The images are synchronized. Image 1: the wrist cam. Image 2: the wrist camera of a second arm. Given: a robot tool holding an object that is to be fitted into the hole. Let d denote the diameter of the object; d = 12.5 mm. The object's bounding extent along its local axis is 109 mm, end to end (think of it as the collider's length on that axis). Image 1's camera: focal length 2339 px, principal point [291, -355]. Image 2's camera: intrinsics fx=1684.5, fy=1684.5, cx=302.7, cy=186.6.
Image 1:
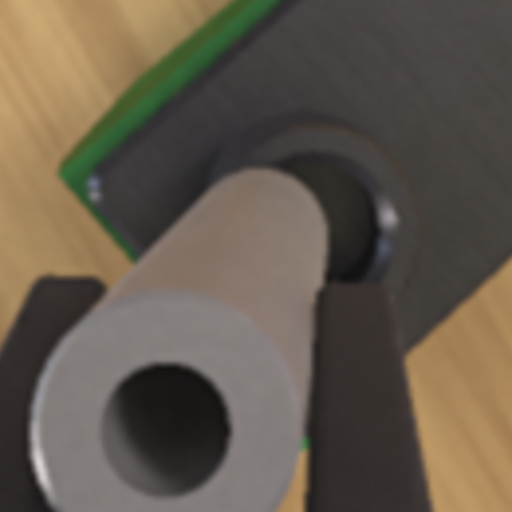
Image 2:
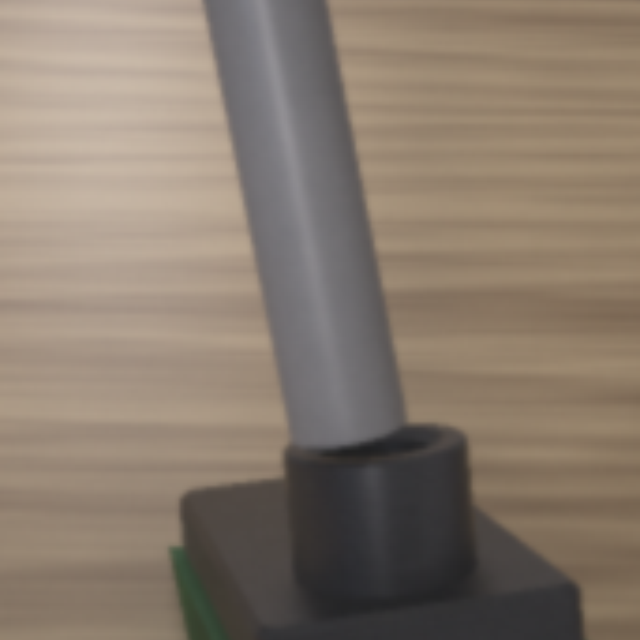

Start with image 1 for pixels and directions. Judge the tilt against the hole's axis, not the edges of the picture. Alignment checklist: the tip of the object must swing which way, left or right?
left
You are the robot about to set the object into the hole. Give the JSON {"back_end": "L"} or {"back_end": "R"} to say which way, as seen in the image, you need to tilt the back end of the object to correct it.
{"back_end": "R"}
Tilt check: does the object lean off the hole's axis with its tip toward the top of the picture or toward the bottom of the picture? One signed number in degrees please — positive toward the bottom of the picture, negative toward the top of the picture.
4
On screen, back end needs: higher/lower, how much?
Lower, 4°
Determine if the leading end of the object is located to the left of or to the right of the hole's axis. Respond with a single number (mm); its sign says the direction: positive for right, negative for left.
-5
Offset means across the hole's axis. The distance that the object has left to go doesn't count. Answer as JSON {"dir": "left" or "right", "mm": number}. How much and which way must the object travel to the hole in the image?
{"dir": "right", "mm": 5}
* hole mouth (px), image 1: [314, 234]
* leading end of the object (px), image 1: [259, 238]
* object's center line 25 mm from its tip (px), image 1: [247, 263]
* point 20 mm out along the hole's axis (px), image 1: [333, 269]
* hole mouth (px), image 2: [374, 441]
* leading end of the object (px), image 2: [349, 428]
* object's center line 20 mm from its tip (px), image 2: [312, 243]
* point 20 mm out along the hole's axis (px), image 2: [359, 257]
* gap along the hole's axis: 3 mm
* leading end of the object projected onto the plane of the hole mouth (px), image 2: [351, 452]
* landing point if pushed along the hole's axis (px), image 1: [257, 234]
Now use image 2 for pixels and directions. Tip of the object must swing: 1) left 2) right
1
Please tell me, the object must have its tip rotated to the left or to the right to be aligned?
To the left.
